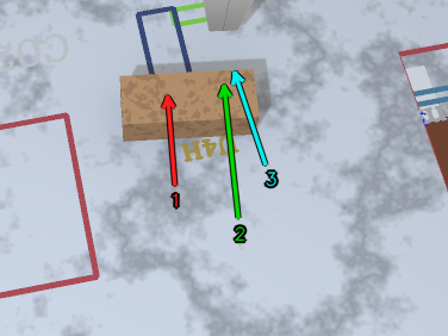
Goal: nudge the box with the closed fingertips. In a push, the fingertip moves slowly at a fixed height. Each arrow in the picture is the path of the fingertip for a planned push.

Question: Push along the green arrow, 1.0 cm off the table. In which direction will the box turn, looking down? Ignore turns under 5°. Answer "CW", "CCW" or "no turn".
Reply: CCW
